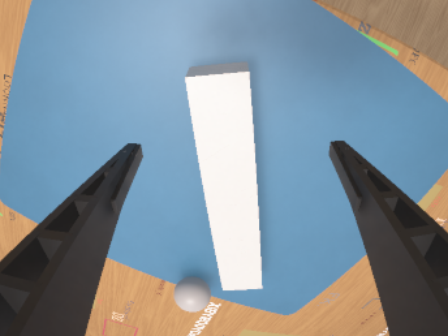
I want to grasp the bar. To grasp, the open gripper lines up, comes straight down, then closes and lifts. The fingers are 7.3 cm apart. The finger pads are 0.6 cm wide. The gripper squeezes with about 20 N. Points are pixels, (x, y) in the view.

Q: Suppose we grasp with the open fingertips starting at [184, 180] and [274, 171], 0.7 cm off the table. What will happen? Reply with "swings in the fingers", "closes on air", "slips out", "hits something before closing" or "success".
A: success
